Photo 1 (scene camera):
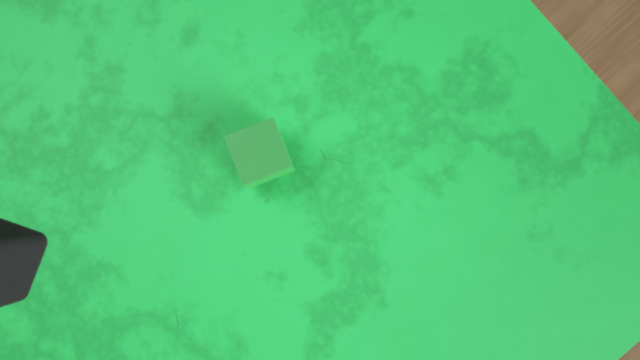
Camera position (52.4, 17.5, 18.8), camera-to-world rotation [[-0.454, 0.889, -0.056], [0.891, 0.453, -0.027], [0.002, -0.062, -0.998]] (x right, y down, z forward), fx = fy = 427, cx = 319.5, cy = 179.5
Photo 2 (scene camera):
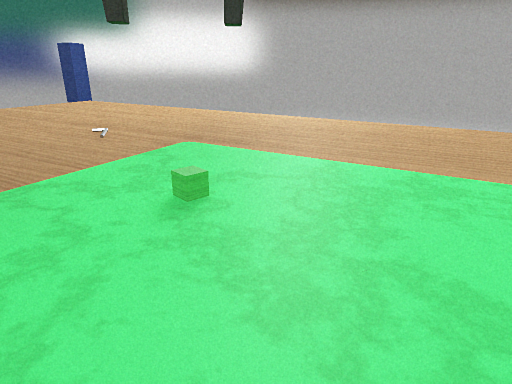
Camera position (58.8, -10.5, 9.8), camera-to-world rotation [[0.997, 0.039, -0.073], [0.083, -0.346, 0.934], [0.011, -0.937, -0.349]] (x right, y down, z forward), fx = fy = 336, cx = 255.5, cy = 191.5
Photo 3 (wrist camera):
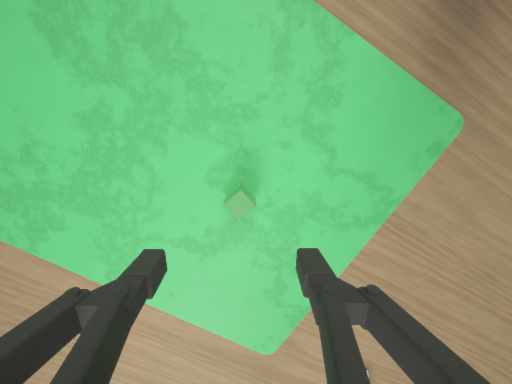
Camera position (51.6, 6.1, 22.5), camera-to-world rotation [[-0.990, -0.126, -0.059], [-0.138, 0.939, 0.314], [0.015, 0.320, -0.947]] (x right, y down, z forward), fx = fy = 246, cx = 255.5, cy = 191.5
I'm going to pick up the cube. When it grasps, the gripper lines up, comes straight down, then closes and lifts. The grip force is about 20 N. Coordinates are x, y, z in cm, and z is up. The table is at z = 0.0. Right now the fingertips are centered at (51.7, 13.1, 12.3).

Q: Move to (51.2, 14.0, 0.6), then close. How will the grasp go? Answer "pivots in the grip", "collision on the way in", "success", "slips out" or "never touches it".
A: success

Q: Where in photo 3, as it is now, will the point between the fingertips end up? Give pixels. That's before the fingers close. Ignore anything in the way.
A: (245, 196)
